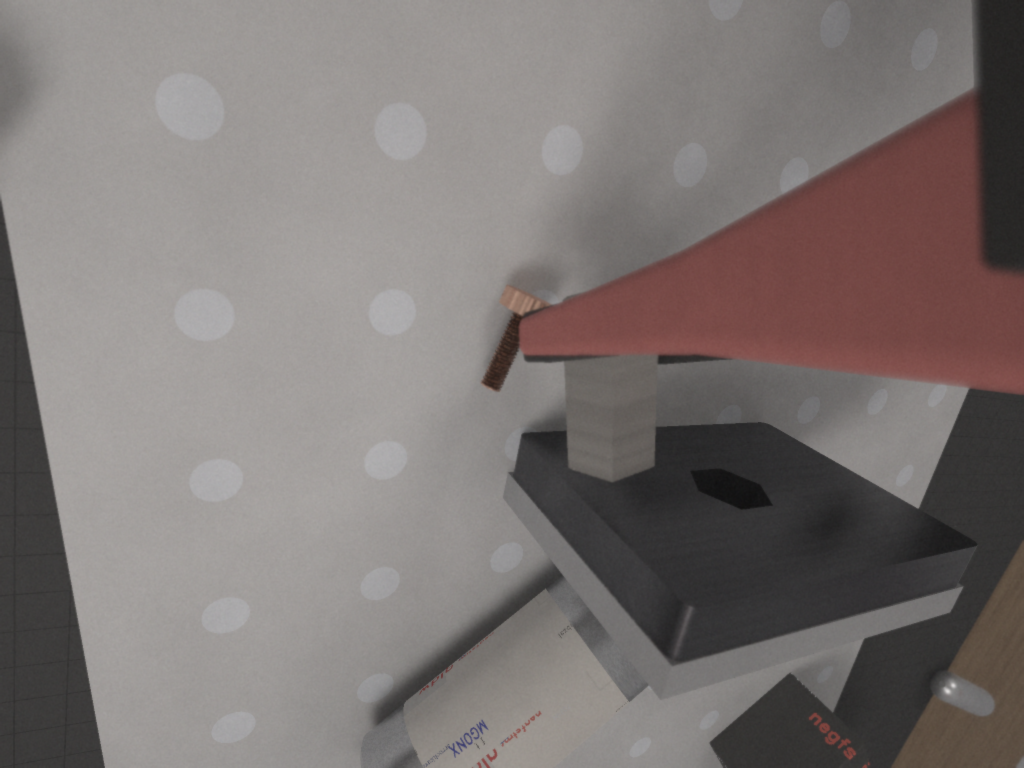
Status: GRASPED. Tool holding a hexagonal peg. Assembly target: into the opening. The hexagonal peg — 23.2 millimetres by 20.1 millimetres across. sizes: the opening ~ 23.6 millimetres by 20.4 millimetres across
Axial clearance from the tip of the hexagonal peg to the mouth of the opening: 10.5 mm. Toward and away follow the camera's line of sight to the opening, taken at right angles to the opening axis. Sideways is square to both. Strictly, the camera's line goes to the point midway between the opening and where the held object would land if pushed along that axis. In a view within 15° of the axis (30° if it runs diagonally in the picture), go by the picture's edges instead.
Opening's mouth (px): x=730, y=487
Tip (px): x=609, y=457
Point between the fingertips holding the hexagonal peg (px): x=598, y=339
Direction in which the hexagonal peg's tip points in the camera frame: [0.08, 0.89, 0.45]
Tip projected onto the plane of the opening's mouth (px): x=600, y=493

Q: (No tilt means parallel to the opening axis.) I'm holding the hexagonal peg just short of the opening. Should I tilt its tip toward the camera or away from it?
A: Toward the camera.

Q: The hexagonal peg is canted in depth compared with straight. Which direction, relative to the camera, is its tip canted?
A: Away from the camera

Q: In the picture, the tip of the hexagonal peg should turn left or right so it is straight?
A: left

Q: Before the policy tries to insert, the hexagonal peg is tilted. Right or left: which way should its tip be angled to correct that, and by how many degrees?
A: Left, 11 degrees

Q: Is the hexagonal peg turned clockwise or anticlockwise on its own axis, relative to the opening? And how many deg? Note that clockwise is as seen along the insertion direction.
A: 0°

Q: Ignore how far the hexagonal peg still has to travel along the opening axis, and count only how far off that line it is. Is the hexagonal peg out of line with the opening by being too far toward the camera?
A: Yes
